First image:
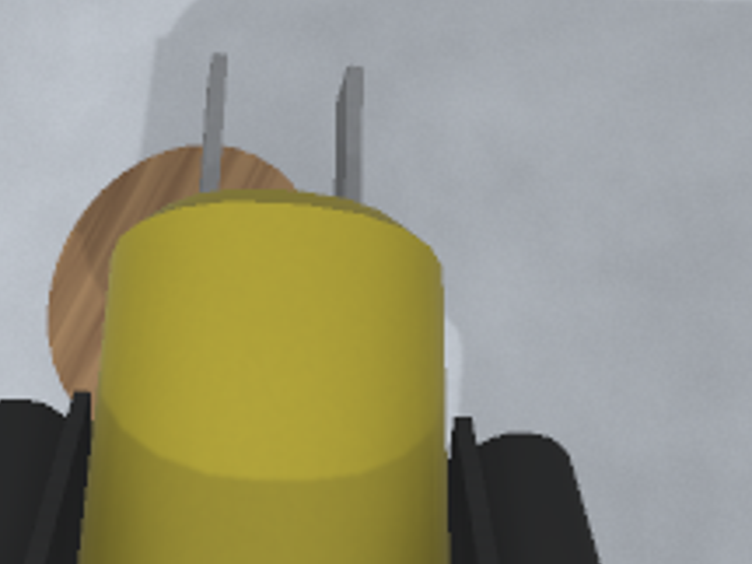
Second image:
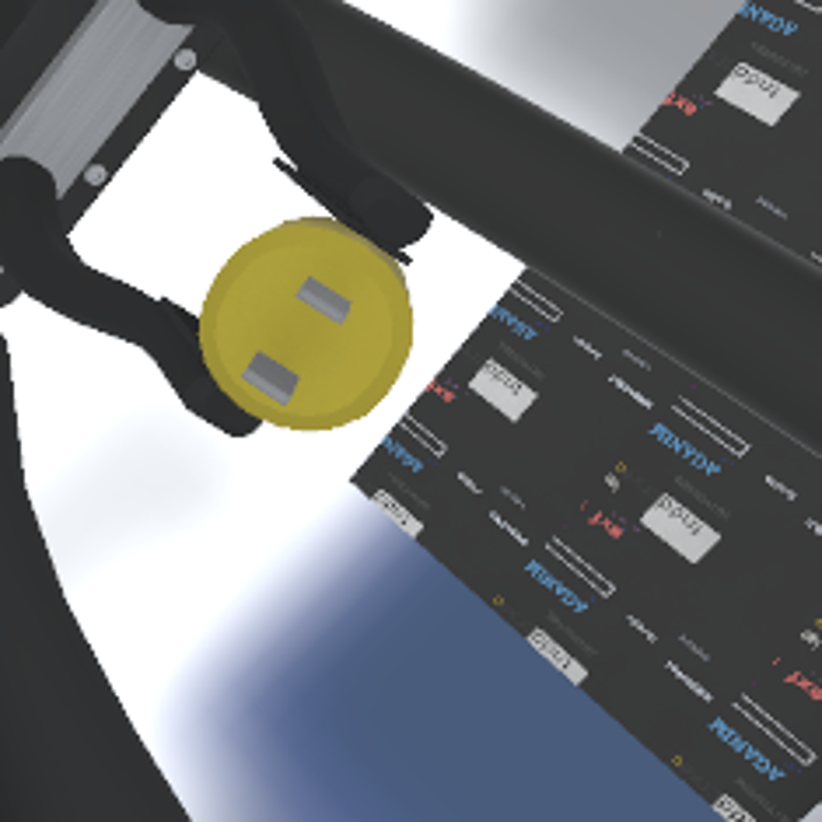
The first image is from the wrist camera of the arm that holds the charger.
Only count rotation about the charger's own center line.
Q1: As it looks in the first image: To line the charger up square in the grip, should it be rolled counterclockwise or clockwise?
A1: counterclockwise
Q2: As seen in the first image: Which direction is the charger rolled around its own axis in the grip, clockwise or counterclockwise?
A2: clockwise
